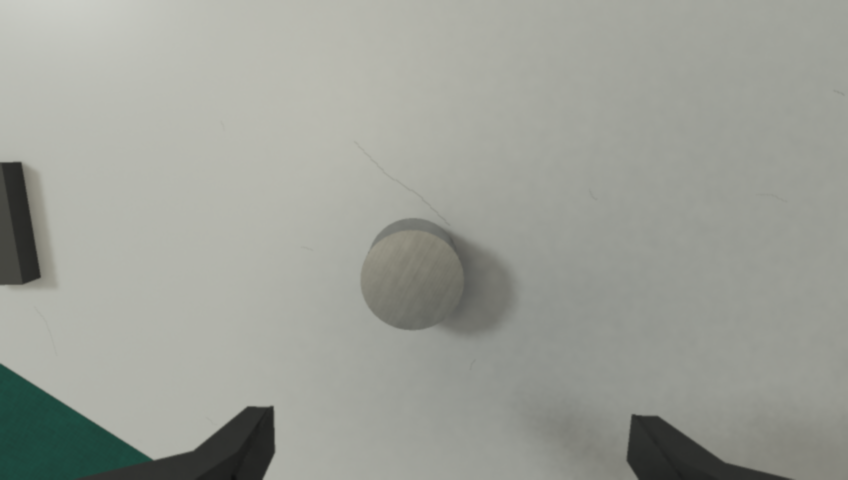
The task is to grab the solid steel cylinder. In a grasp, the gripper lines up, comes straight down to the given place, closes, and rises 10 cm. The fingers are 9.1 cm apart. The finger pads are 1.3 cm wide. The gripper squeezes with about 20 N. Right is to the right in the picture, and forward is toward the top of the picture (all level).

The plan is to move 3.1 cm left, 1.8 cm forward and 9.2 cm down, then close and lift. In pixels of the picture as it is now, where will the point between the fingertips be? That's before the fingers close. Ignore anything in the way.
[366, 273]

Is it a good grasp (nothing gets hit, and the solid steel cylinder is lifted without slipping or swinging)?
Yes.
